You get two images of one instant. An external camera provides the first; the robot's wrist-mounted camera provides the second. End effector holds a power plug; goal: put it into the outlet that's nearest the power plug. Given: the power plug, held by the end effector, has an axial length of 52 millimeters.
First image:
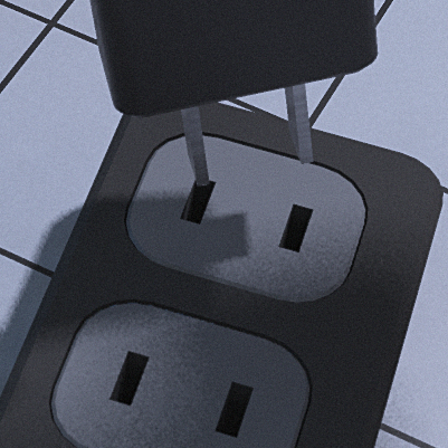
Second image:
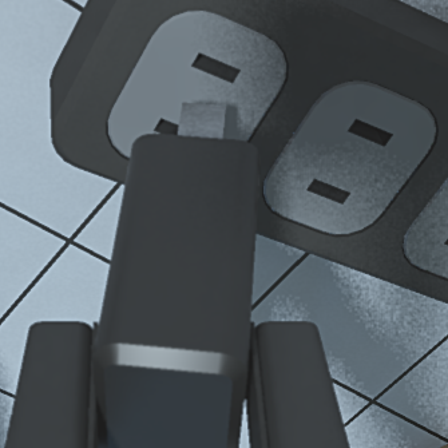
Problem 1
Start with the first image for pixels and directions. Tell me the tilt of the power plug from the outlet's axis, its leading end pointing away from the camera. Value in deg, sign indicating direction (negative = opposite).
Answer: -8
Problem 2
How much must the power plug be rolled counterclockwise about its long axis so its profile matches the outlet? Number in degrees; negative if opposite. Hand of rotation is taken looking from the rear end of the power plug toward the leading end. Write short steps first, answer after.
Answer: Across its leading end, its midline runs from (193, 172) to (307, 148)
Matched to the outlet, that would run from (194, 155) to (307, 165)
So it's rolled about 27° counterclockwise
Answer: -27
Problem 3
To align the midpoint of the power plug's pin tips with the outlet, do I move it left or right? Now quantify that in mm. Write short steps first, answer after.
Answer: Leading end at (250, 160), outlet at (246, 214)
Gap along the axis ≈ 9.9 mm
Pushed straight in, it lands at (241, 212)
Its miss has a component of 6.0 px left
Scale that way ≈ 8.04 px/mm
Offset = 6.0 / 8.04 = 0.7 mm
Answer: Right, 0.7 mm
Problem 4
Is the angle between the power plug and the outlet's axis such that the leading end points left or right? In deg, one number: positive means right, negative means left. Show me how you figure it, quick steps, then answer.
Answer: Leading end at (250, 160)
20 mm back along its center line: (232, 26)
If it were straight, that would be at (270, 44)
The difference has a component of 40.8 px left
At about 8.78 px/mm, that's 40.8 / 8.78 = 4.6 mm
Its rear end leans asin(4.6 / 20) = 13° that way, so its leading end points right
Answer: +13
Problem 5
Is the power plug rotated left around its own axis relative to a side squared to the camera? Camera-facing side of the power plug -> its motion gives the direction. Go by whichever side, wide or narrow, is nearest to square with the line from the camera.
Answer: No
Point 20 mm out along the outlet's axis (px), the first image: (266, 105)
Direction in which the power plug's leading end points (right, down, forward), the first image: [0.14, 0.75, 0.64]
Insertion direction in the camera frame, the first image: [-0.06, 0.64, 0.77]
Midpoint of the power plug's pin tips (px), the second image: (202, 138)
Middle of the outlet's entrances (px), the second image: (196, 100)
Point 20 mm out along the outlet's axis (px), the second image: (213, 172)
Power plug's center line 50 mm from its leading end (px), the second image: (168, 426)
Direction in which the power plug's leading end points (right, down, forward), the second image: [0.12, -0.71, 0.69]
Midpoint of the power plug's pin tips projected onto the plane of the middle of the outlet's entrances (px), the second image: (194, 104)
